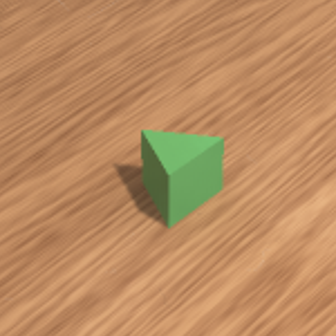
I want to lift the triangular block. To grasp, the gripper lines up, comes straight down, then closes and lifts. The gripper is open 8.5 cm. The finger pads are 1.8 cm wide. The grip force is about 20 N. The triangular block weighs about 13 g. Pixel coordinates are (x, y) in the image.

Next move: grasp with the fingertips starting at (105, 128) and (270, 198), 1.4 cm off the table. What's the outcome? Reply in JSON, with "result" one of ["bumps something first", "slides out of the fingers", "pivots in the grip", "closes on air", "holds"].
{"result": "holds"}
